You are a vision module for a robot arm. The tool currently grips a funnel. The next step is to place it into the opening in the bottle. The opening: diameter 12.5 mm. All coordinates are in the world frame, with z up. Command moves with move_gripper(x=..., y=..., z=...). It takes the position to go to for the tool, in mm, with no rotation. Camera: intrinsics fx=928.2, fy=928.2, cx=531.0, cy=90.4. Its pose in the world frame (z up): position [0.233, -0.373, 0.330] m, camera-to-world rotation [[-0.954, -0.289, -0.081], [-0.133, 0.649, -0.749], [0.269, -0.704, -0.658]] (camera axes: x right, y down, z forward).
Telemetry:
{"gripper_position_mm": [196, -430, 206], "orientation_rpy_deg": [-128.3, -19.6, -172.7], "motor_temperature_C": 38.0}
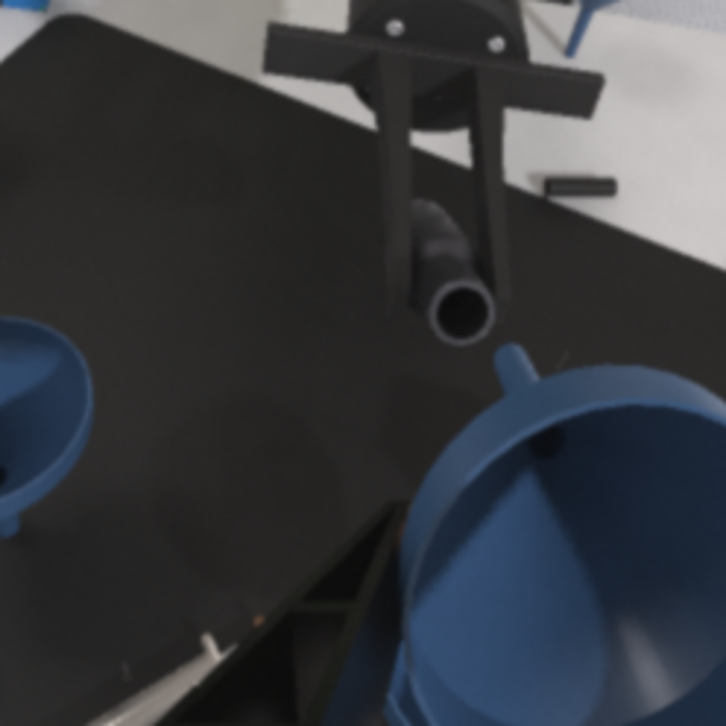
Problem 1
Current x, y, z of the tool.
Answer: [196, -430, 206]
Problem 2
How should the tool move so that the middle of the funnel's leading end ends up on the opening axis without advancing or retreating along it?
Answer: move_gripper(x=202, y=-430, z=207)
